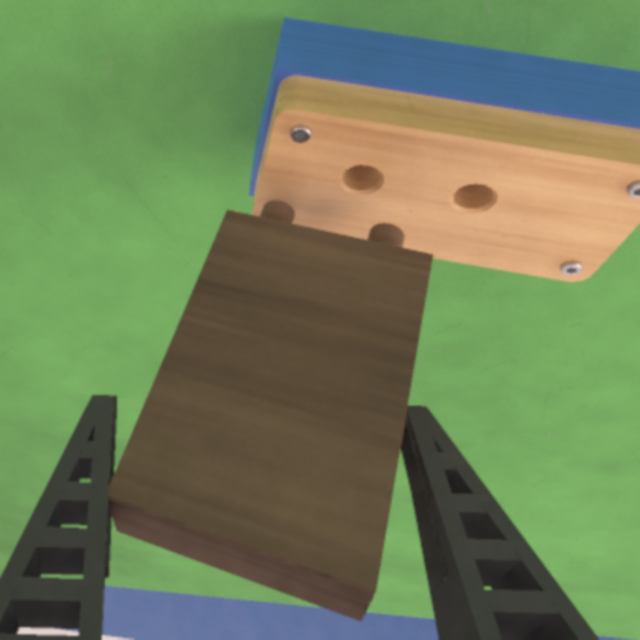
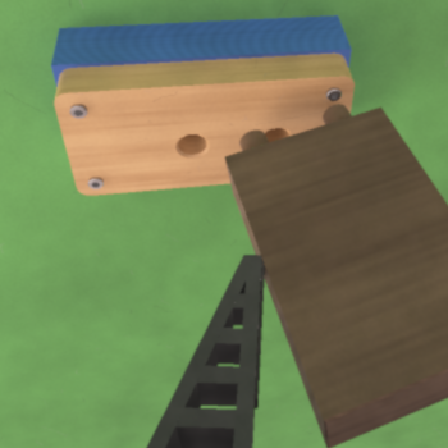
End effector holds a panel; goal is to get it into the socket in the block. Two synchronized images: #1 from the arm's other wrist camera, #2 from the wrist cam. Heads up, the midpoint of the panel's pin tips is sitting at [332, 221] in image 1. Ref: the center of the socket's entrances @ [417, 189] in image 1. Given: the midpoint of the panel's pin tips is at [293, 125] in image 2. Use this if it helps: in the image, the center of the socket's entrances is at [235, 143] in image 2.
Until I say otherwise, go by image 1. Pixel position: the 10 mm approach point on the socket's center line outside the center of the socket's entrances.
[419, 226]
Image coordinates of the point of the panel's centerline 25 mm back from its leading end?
[305, 311]
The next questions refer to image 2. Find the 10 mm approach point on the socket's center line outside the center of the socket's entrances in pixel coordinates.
[238, 169]
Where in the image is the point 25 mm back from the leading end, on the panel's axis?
[329, 194]
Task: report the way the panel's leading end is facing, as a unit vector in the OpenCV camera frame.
[-0.34, -0.65, 0.68]
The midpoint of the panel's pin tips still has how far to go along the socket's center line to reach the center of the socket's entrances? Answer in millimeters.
4.6 mm
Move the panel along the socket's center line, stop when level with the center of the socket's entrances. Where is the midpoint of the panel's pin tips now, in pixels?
[290, 114]
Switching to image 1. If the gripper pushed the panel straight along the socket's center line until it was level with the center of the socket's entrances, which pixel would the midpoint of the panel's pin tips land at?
[332, 205]
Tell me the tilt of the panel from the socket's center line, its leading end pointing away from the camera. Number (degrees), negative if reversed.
4
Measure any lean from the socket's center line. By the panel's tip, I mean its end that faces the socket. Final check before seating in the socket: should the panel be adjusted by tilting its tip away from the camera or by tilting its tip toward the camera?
It should be adjusted by tilting its tip 4° toward the camera.
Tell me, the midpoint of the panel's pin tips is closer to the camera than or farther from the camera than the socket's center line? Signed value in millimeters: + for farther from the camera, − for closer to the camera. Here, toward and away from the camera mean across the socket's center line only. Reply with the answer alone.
4.6
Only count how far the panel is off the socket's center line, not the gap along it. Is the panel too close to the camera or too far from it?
Too far
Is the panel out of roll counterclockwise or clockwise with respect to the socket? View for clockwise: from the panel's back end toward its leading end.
Counterclockwise
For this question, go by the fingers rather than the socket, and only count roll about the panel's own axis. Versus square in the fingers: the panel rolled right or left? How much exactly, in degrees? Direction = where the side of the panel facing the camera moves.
8° left
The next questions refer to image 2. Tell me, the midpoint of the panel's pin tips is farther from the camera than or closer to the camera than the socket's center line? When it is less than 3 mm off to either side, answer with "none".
Closer
